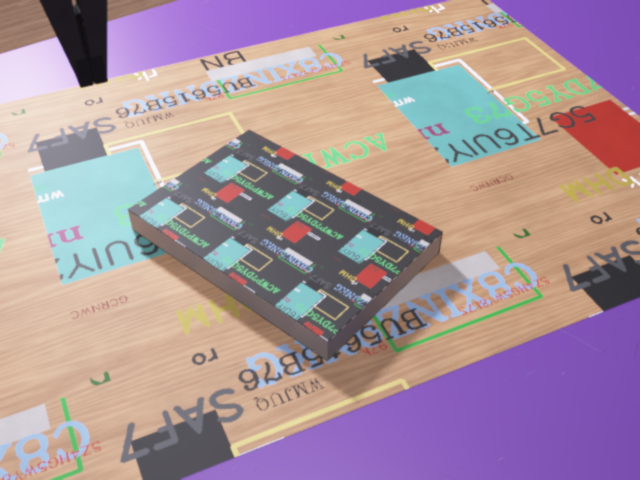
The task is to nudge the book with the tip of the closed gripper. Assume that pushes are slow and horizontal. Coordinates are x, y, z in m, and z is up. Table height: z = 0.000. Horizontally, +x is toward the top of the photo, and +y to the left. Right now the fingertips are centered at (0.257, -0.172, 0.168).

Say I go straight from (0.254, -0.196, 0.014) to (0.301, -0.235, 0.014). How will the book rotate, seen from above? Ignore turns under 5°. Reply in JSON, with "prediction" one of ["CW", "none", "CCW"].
{"prediction": "CW"}
